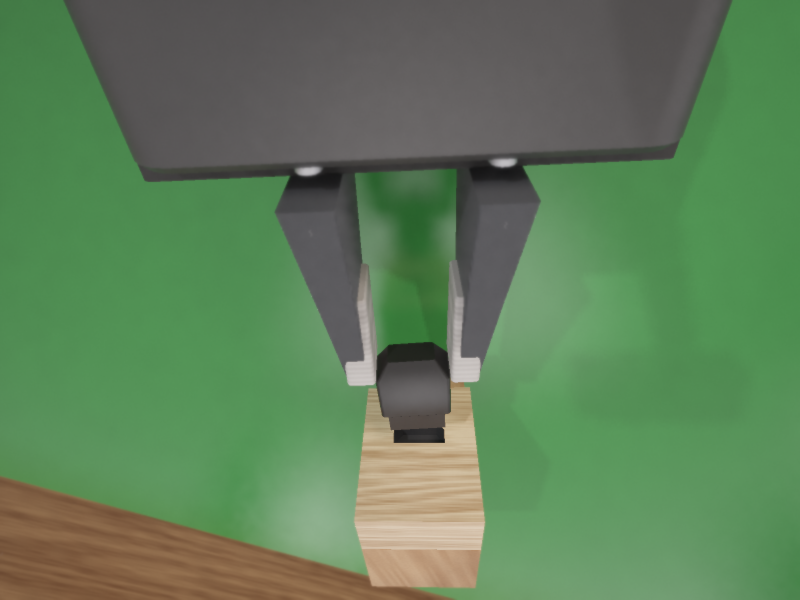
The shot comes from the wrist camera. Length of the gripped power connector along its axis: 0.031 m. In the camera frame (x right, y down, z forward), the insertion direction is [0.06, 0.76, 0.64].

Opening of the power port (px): (419, 431)
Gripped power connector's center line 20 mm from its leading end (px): (413, 377)
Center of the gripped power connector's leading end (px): (417, 418)

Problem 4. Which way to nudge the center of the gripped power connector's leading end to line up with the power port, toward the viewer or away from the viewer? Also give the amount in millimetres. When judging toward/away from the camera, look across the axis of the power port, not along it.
3.7 mm away

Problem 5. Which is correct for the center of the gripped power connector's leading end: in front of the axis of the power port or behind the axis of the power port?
In front

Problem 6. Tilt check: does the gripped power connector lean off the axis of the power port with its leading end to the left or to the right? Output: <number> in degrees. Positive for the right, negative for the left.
2

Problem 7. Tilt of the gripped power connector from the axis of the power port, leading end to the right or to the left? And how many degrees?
2° right

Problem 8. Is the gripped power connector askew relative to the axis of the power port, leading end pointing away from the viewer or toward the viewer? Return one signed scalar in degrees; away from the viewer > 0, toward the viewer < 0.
0

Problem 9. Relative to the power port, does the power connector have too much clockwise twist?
No.

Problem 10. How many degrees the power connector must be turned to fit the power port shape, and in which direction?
2° clockwise
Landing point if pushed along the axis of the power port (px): (418, 441)
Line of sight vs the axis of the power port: 33°
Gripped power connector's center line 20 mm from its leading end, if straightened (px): (415, 377)
